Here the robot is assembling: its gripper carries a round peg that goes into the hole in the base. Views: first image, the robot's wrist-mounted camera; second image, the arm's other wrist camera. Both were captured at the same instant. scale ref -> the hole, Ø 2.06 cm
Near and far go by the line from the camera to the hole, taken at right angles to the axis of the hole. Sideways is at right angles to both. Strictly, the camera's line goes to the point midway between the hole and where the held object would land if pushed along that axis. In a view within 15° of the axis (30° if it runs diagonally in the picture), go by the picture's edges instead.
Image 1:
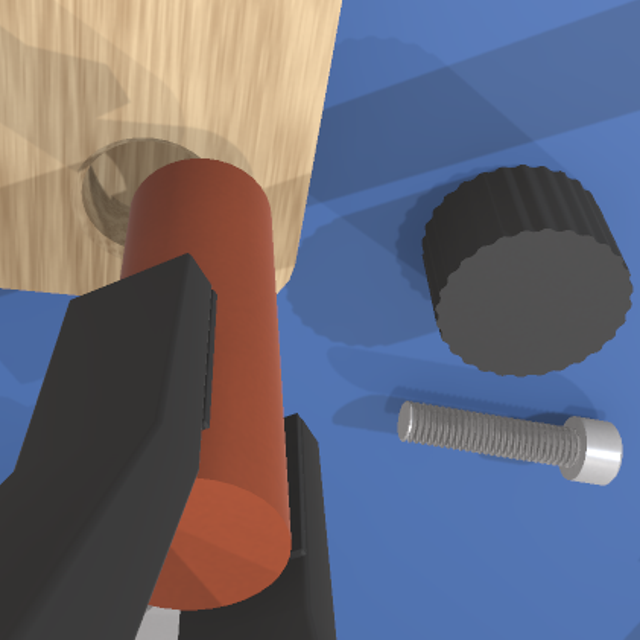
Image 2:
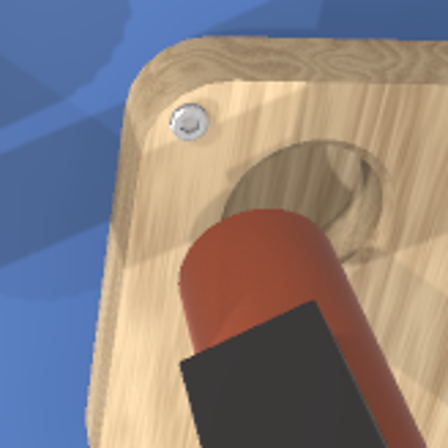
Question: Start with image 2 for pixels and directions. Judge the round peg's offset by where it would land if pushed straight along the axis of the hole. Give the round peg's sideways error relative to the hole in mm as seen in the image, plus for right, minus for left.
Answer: -9.1 mm
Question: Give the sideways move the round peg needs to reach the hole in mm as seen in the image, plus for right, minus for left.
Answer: +9.1 mm
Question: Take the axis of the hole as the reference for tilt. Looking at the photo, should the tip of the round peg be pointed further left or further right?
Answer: It should be pointed further left.
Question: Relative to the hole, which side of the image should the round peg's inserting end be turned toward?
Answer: Left
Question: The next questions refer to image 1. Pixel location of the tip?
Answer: (200,219)
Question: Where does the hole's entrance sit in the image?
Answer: (147,203)
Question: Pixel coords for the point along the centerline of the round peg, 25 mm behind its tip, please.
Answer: (195,335)
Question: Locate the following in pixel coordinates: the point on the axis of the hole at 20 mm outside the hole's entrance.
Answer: (134,288)
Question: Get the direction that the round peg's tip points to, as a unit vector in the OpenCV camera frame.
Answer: [-0.01, -0.58, 0.82]
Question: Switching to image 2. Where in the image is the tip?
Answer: (256,276)
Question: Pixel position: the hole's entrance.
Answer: (308,218)
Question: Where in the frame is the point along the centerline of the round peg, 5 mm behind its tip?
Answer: (263,296)
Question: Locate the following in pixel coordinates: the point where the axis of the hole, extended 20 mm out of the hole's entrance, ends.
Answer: (349,297)
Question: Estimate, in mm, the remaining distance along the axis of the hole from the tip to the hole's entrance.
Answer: 8.4 mm
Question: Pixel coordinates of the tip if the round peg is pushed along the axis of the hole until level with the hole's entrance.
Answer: (243,244)
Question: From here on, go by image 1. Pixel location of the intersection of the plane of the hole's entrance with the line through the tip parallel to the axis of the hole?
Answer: (203,186)
